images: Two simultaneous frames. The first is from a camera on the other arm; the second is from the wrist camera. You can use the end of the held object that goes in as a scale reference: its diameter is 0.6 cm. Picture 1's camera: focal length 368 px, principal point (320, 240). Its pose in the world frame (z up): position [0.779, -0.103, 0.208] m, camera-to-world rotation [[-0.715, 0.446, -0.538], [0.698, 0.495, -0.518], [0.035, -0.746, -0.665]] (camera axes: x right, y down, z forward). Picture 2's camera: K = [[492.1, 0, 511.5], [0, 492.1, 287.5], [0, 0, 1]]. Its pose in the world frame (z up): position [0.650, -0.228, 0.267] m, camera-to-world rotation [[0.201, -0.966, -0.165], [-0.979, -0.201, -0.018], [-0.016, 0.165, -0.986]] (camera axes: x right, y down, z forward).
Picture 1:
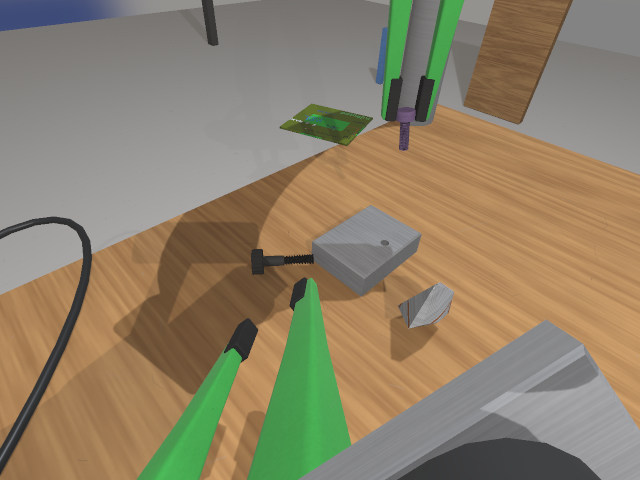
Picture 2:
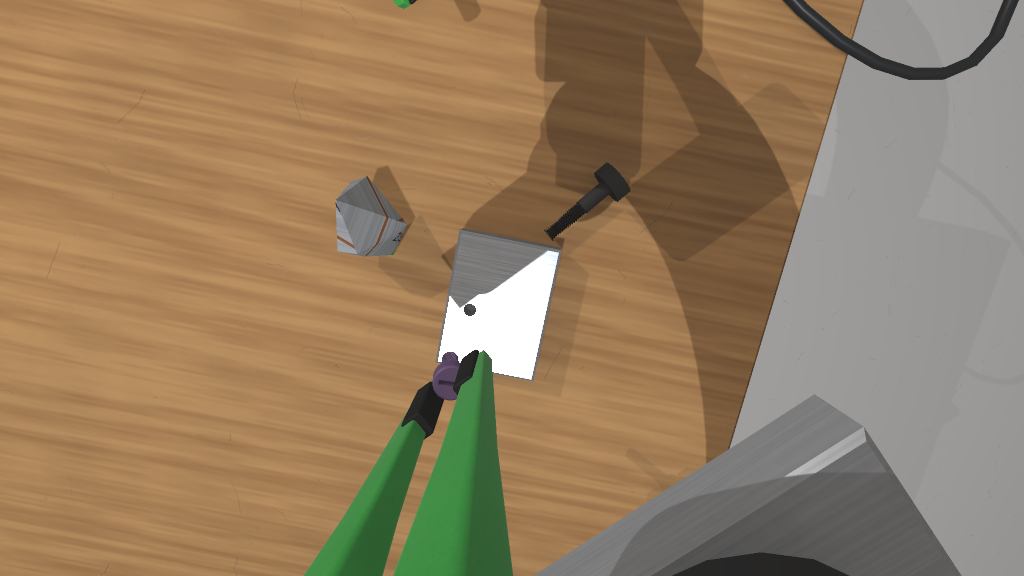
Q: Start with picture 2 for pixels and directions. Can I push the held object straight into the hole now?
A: Not yet. Tilt the held object's back end 8.8° to the left, pivoting on its leading end. Shift the held object 0.7 mm to the left and 1.1 mm toward the top of the picture. Then push it straight in.
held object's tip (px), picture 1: (403, 149)
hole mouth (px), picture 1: (384, 242)
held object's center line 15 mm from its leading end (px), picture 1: (404, 125)
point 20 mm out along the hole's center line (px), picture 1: (389, 222)
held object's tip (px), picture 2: (450, 358)
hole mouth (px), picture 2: (469, 309)
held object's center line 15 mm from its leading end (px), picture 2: (450, 373)
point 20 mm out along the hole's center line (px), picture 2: (465, 318)
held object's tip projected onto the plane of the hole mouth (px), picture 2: (471, 312)
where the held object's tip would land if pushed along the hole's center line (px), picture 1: (384, 241)
